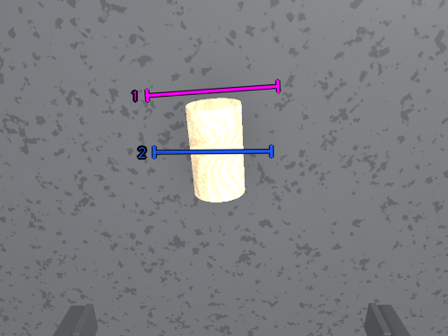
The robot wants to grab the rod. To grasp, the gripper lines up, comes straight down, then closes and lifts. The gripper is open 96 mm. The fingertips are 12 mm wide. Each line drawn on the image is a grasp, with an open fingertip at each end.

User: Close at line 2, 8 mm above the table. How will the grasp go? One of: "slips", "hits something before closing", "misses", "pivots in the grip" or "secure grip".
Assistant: secure grip
